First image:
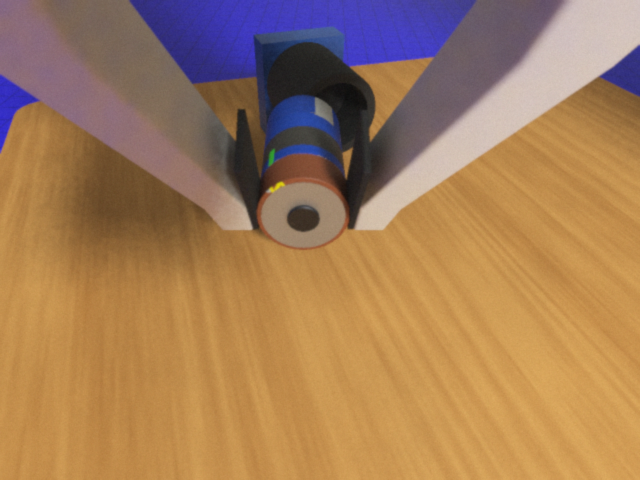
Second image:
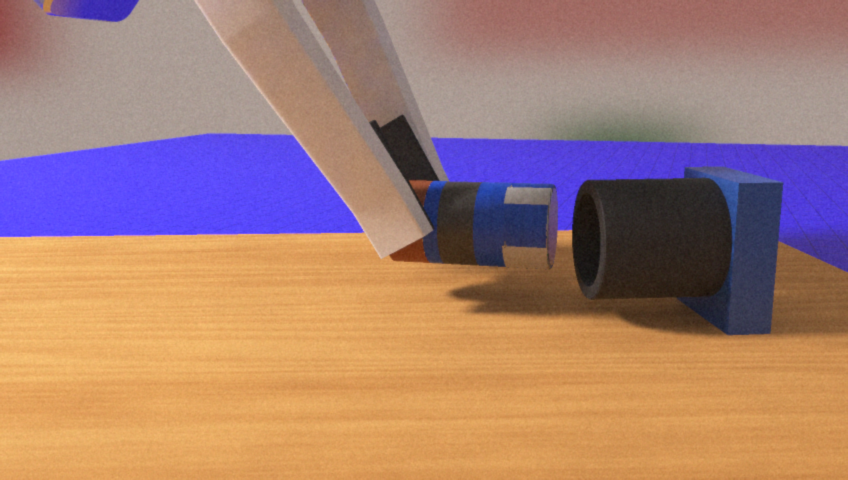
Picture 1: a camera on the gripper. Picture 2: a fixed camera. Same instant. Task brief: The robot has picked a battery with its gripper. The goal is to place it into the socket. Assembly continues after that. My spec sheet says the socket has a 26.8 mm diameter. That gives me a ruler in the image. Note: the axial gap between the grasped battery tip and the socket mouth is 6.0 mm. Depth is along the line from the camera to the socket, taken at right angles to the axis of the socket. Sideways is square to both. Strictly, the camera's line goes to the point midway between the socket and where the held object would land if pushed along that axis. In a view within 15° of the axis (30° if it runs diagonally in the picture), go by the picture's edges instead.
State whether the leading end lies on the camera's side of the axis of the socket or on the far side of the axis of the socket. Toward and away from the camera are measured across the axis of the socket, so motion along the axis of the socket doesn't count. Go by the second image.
far side

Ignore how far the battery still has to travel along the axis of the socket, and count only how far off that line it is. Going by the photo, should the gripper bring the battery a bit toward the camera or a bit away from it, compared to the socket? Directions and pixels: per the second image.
A bit toward the camera, 15 mm.

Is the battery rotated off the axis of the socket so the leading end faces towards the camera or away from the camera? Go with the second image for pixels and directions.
towards

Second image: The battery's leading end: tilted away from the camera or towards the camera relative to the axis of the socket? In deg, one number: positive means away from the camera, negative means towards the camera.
-20

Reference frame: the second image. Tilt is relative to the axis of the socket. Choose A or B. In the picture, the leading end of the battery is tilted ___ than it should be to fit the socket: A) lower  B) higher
A

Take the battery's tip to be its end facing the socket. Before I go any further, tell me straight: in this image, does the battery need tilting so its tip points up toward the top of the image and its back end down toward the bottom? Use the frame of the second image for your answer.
Yes

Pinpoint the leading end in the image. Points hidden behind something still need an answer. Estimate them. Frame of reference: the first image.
(303, 129)

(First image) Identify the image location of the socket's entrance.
(336, 117)

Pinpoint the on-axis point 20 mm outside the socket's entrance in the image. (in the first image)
(359, 142)

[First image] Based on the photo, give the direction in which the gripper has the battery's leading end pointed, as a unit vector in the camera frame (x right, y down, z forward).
[-0.03, -0.68, 0.74]

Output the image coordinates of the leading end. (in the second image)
(553, 226)

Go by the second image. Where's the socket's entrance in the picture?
(586, 239)

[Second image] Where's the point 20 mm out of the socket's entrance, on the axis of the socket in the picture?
(517, 241)

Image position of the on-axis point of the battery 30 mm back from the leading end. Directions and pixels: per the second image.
(457, 223)

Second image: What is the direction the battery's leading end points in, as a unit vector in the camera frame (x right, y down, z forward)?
[0.96, 0.04, -0.27]

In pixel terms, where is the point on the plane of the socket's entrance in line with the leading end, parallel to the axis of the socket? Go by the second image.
(572, 226)

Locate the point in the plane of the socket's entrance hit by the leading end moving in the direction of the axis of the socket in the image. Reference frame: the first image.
(297, 121)
